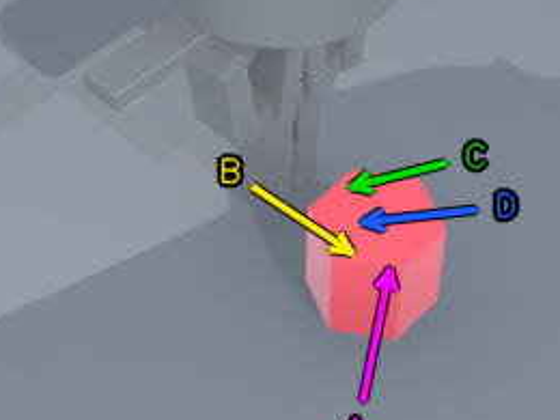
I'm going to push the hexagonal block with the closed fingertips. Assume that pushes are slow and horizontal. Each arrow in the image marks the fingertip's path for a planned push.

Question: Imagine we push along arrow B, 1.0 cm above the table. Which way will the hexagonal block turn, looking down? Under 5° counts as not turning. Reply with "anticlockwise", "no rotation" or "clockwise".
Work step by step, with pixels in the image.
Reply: The push goes from (254, 187) to (350, 251).
In the image, it goes mostly right.
The center of mass is at (374, 254). Projected to the push's height, it's at (372, 268).
The push's line passes through the center of mass.
Pushing right, through the center of mass, slides it with almost no turn.
Answer: no rotation
